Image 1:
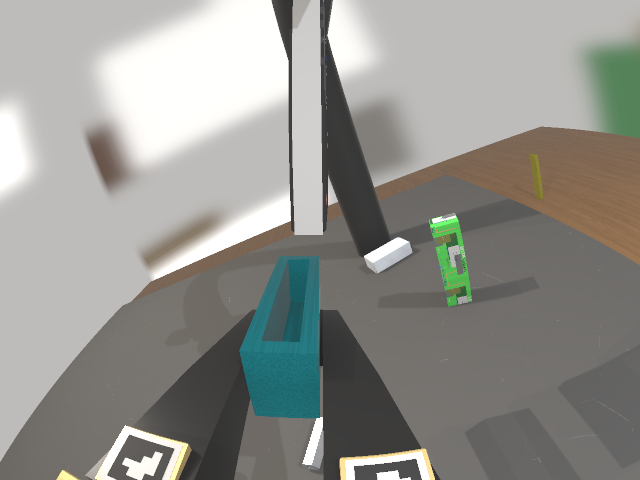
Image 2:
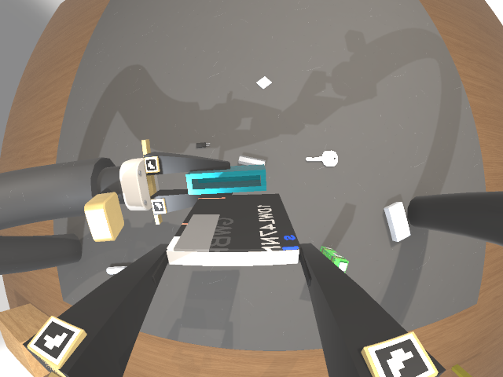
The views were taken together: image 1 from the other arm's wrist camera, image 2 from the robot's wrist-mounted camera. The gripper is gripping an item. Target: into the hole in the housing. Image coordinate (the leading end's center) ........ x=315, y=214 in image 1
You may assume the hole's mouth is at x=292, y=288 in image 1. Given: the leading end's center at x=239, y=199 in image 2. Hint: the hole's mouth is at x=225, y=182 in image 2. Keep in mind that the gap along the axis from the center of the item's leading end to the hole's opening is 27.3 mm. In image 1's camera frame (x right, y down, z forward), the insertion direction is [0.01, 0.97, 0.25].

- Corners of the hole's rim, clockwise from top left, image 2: x=191, y=179, x=260, y=175, x=261, y=186, x=192, y=189
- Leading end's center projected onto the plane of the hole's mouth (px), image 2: x=241, y=190
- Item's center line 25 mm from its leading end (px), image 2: x=238, y=210
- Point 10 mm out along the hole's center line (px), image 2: x=224, y=185
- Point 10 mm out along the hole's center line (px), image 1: x=290, y=265
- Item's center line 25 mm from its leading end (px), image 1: x=314, y=155
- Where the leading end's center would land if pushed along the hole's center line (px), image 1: x=316, y=274

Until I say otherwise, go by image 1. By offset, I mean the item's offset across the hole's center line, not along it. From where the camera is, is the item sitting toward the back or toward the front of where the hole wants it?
back

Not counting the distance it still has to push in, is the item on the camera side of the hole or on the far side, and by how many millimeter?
On the far side, 14.2 mm.

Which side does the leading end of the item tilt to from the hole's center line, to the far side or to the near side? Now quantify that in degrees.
1° to the near side
